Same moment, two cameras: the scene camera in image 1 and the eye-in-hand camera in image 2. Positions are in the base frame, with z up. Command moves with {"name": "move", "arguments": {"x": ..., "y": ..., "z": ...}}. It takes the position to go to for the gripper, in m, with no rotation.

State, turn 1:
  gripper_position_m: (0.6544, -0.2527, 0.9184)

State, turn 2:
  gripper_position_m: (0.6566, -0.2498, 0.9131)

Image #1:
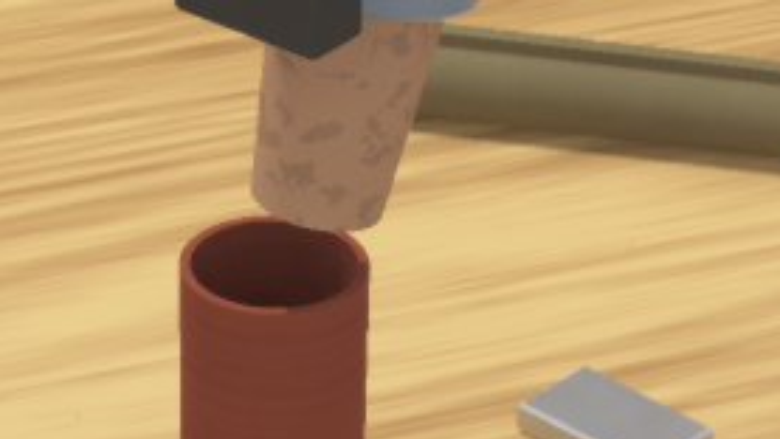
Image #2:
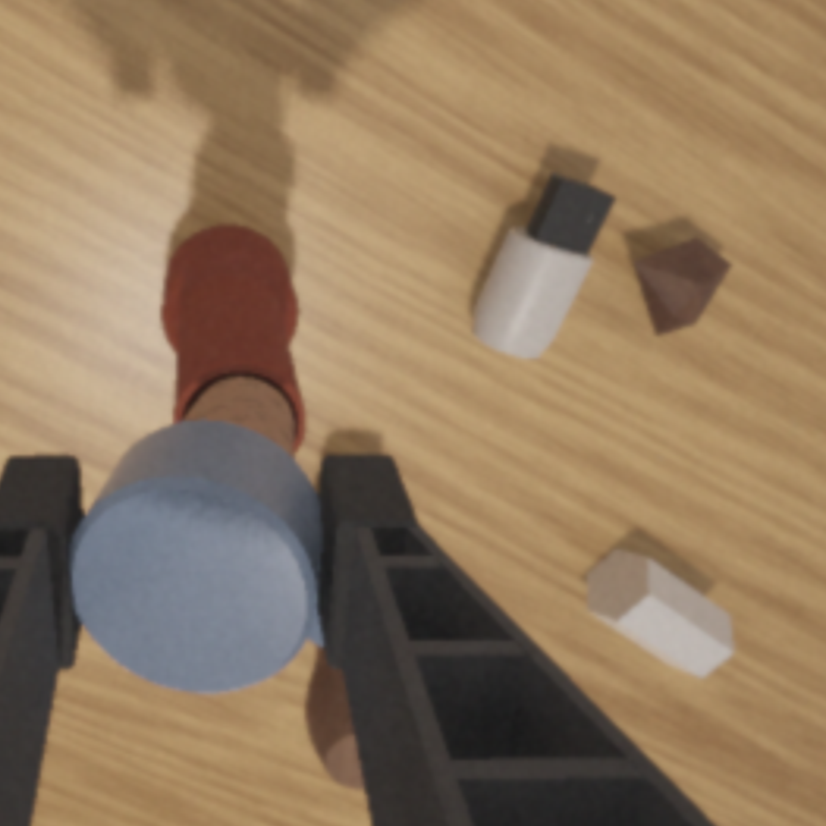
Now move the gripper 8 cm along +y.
{"name": "move", "arguments": {"x": 0.6566, "y": -0.1698, "z": 0.9131}}

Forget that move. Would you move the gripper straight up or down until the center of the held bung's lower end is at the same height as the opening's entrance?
{"name": "move", "arguments": {"x": 0.6566, "y": -0.2498, "z": 0.9023}}

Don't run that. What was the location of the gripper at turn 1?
(0.6544, -0.2527, 0.9184)
